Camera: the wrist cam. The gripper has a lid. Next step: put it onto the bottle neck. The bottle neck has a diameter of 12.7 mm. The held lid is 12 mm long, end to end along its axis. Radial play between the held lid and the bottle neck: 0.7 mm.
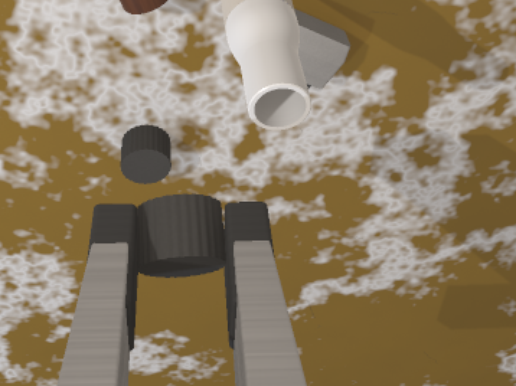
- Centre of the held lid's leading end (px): (178, 207)
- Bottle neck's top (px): (280, 108)
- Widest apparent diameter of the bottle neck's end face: 64 px
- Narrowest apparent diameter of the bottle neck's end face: 46 px
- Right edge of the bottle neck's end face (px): (311, 104)
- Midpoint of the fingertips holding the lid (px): (180, 227)
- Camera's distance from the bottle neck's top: 13.7 cm
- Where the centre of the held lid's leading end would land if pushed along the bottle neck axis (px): (178, 194)
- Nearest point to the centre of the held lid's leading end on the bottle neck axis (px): (283, 120)

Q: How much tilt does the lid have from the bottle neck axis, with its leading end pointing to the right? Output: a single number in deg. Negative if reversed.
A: 1

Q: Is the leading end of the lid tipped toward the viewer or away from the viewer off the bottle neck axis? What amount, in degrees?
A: Toward, 22°

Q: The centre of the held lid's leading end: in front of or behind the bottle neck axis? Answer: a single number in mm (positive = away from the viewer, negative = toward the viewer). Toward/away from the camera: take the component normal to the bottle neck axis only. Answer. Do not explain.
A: 21.7
